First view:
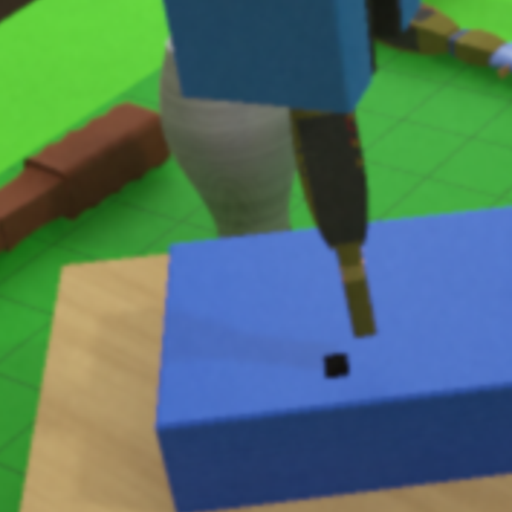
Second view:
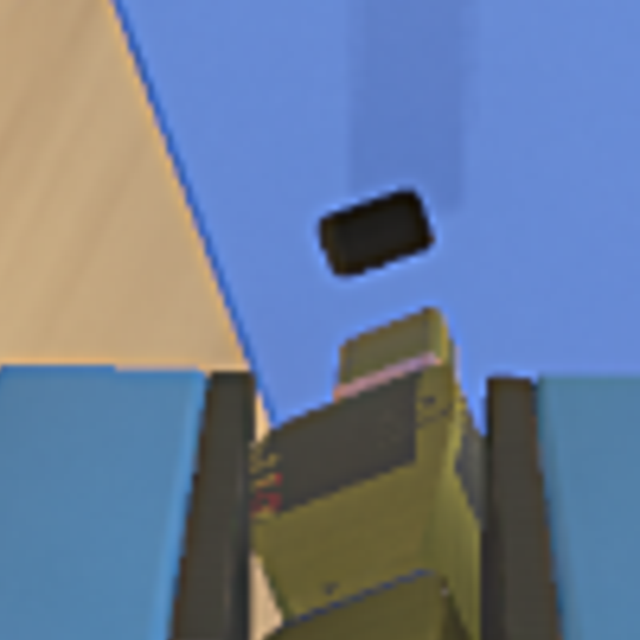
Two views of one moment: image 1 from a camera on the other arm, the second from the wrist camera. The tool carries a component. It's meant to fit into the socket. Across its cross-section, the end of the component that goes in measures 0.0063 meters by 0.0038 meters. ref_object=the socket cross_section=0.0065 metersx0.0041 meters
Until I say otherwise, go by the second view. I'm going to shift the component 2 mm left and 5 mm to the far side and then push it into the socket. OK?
No. That move goes the wrong way. Tilt the component's rear end 2° to the far side, pivoting on its tip. Turn it 2° clockwise, as seen from its rear end. Move the component 2 mm left and 5 mm to the near side. Then push it straight in.
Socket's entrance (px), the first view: [336, 365]
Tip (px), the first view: [364, 326]
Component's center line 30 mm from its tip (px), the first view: [331, 161]
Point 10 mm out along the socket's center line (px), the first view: [328, 315]
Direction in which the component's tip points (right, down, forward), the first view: [0.09, 0.78, 0.62]
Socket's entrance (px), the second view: [375, 233]
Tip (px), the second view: [399, 352]
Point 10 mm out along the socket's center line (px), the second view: [372, 280]
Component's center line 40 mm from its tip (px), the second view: [380, 570]
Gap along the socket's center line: 7 mm
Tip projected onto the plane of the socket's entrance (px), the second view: [400, 315]
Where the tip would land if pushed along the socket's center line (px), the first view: [369, 362]
